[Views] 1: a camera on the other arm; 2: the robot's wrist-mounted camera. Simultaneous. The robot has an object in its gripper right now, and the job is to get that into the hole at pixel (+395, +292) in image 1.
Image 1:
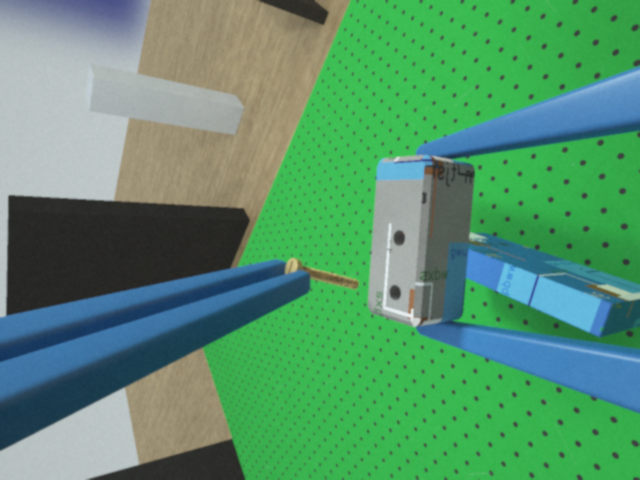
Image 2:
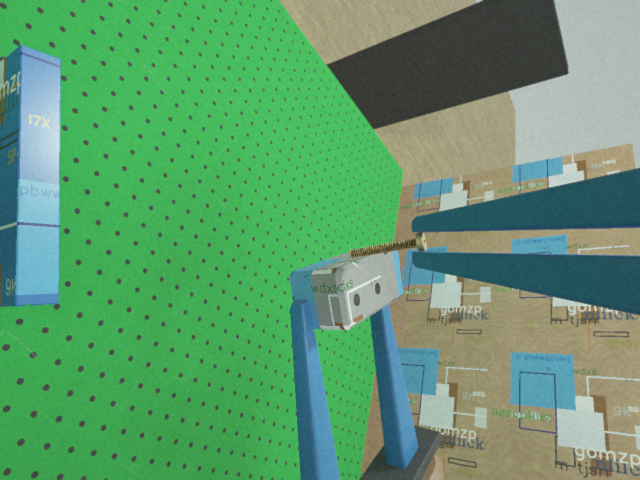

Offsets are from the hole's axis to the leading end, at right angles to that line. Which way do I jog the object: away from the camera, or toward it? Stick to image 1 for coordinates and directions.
toward
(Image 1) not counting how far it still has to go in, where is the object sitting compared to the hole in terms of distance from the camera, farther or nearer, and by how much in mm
farther, 14.7 mm
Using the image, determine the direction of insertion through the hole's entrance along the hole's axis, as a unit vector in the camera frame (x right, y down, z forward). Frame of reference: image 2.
[-0.81, 0.09, 0.58]
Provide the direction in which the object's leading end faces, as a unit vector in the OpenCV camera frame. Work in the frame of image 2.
[-0.91, 0.17, 0.37]
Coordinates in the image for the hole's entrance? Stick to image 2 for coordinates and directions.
x=356, y=299
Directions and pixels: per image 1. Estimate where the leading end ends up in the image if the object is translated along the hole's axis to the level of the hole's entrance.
x=357, y=284
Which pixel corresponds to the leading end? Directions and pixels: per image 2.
x=351, y=254
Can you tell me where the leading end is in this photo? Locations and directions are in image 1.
x=355, y=284
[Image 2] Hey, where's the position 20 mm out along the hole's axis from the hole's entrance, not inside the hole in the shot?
x=415, y=299
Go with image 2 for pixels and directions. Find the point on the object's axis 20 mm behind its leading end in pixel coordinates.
x=413, y=243
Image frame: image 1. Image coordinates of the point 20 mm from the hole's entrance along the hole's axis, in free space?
x=337, y=298
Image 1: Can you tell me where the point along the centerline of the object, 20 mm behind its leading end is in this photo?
x=300, y=270
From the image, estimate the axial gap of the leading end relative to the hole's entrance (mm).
0.8 mm
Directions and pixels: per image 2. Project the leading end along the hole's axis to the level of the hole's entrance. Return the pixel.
x=348, y=254
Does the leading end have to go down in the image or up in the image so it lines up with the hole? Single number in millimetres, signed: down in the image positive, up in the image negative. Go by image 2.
+14.7
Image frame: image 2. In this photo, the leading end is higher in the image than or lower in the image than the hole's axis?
higher
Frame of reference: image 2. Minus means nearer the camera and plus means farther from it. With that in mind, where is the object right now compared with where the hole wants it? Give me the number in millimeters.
-3.4 mm
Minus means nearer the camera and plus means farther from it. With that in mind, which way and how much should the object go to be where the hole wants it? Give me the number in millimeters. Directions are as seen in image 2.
+3.4 mm
